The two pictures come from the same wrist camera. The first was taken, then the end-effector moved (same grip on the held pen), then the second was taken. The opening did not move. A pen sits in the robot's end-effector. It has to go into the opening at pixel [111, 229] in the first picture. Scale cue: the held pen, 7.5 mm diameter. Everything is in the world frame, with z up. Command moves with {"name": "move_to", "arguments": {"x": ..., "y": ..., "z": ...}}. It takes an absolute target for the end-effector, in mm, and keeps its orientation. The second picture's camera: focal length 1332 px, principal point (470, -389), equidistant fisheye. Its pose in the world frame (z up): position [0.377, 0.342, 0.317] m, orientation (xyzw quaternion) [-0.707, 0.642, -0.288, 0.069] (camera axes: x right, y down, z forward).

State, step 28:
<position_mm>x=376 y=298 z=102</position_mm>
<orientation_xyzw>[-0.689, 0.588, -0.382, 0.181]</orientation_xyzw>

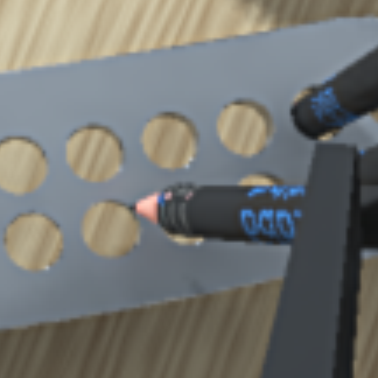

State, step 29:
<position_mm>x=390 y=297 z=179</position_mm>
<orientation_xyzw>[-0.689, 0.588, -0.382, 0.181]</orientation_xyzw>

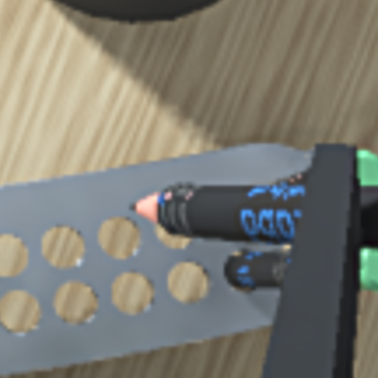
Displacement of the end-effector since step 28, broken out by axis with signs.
x=14 y=-1 z=77
